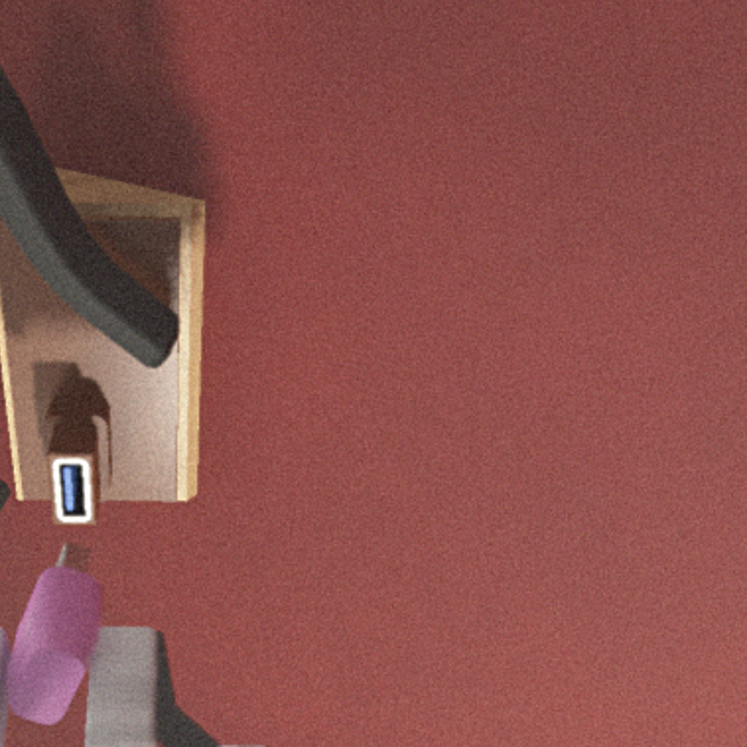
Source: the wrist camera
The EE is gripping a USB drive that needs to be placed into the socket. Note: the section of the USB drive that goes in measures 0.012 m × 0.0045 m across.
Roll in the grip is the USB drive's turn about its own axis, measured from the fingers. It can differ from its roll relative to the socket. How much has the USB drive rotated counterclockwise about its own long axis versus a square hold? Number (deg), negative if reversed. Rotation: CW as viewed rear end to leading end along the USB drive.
-24

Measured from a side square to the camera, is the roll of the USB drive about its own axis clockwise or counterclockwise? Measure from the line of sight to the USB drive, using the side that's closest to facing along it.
Clockwise

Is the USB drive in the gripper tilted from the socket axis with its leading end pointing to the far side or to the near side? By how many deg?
2° to the far side

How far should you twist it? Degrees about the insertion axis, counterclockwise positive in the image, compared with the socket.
+24

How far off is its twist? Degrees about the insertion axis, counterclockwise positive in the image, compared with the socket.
-24

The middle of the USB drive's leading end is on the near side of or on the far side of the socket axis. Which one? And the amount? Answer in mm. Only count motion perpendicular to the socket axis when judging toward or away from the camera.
4 mm to the near side

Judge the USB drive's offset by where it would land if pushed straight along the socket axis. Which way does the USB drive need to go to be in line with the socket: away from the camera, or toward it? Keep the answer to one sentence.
It needs to go away from the camera.
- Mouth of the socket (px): (72, 491)
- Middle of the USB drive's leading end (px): (67, 571)
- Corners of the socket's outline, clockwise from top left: (57, 463), (83, 463), (86, 517), (62, 517)
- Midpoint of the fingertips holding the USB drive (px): (52, 647)
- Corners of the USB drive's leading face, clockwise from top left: (66, 539), (91, 549), (67, 602), (43, 593)
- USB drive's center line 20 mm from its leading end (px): (54, 642)
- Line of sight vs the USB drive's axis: 33°
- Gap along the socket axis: 34 mm
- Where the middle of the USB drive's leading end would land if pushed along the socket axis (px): (82, 474)
